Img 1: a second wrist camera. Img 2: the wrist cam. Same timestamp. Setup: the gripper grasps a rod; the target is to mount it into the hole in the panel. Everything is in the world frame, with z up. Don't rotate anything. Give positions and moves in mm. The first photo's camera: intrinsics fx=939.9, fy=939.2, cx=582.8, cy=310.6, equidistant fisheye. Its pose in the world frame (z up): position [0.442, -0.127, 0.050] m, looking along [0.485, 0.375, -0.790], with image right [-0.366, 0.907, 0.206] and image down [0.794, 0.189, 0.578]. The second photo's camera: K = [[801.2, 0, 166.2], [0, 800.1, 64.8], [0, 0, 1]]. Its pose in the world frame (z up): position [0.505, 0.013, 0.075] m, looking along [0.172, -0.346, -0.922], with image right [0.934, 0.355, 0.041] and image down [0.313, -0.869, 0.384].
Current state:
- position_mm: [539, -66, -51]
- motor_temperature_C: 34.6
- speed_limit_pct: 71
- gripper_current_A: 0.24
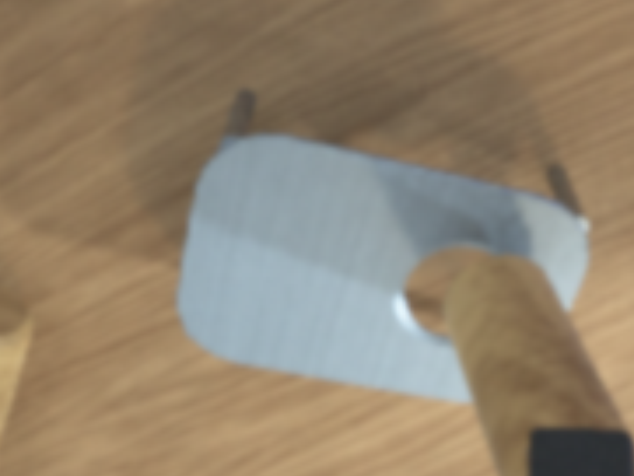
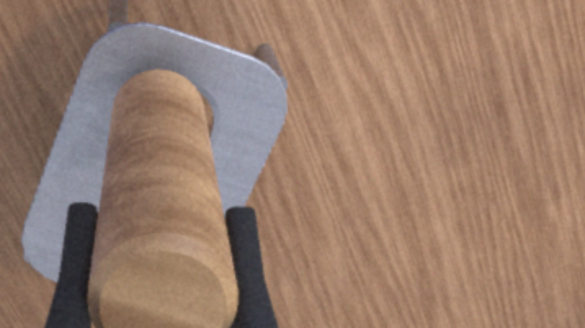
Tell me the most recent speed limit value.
71%
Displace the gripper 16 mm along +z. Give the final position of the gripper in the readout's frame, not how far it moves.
[539, -66, -35]
